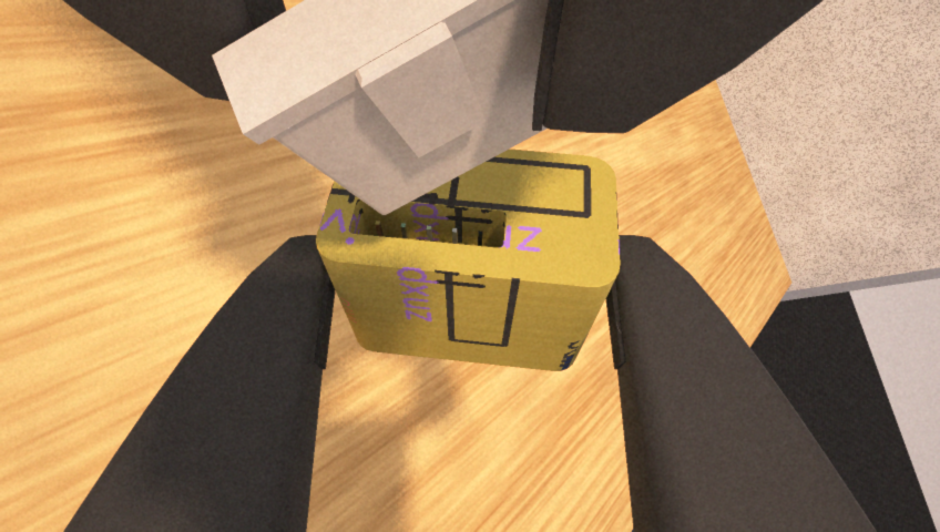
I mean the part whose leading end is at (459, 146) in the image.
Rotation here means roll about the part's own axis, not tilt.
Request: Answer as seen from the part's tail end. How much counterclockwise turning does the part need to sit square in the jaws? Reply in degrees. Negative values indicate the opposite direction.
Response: -32
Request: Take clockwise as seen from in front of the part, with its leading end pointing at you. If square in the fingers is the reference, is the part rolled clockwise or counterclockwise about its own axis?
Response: clockwise
